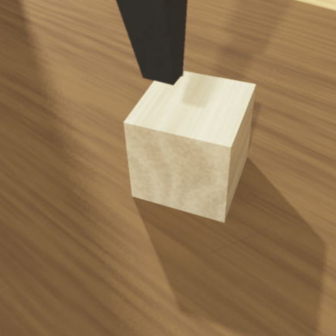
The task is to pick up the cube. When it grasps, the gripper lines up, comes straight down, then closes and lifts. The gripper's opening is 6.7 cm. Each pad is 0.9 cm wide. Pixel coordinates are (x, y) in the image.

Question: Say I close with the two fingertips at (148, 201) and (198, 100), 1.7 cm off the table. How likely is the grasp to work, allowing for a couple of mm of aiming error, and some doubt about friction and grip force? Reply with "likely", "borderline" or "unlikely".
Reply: likely
